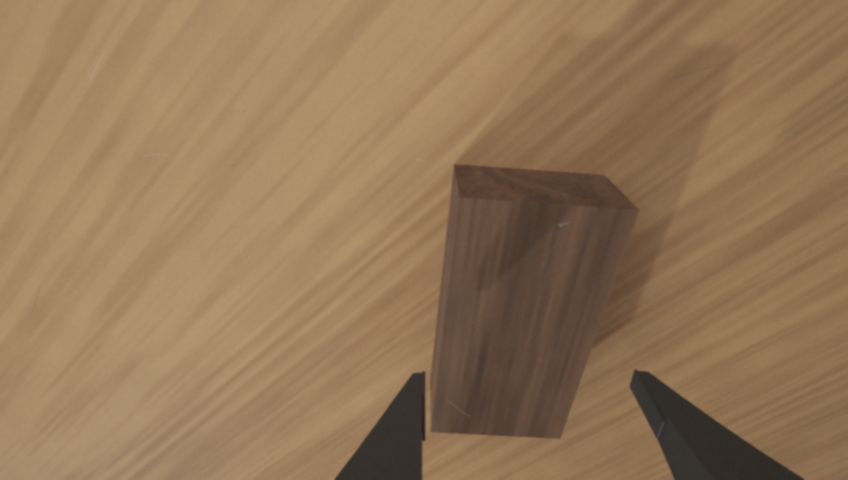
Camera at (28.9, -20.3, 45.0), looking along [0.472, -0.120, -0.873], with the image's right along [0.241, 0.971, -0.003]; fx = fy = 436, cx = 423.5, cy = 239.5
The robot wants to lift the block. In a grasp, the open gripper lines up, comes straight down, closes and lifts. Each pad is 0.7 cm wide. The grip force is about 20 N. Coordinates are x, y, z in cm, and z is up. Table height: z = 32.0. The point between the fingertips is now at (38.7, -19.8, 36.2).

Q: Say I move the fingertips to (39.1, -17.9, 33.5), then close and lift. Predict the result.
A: A finger hits the block on the way in.
